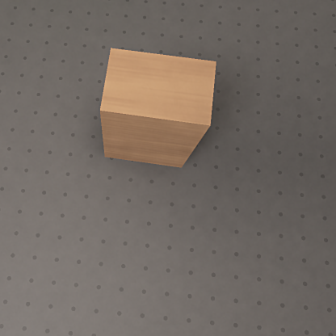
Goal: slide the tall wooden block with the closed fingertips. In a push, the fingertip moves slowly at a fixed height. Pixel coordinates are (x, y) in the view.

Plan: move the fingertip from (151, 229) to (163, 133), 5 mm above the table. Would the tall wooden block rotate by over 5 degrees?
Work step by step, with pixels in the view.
In the view, it goes mostly up.
The center of mass is at (151, 116). Projected to the push's height, it's at (146, 135).
The push's line passes right of the center of mass.
Pushing up, right of the center of mass, turns it counterclockwise.
Answer: Yes.
